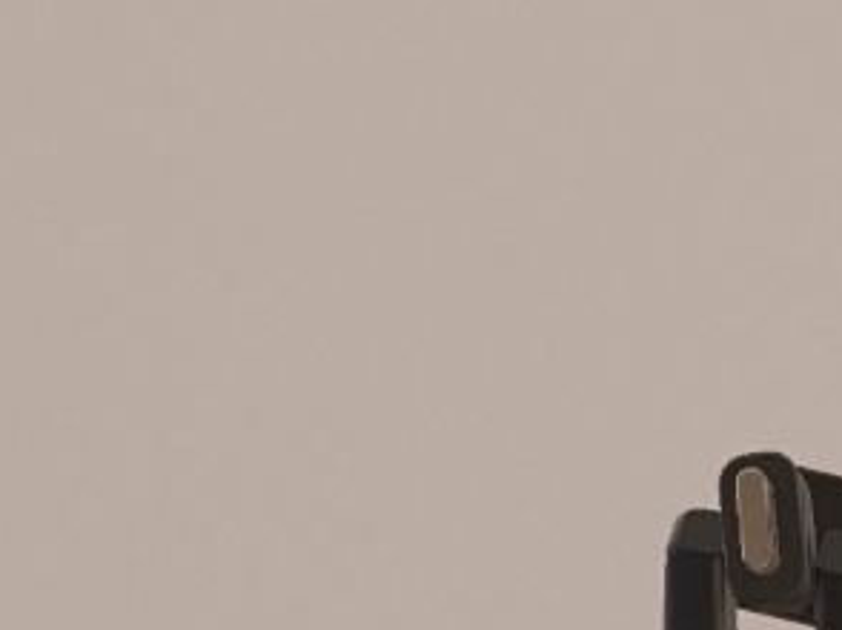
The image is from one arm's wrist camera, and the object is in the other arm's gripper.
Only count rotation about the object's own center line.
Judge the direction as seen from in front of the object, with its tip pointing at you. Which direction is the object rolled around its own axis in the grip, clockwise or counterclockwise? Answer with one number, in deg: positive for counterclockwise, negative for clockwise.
18
